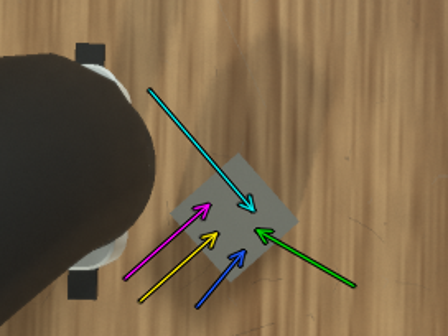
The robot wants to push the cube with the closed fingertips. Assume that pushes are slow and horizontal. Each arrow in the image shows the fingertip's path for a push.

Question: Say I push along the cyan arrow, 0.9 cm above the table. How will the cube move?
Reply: It slides, and turns clockwise by about 45° (seen from above).
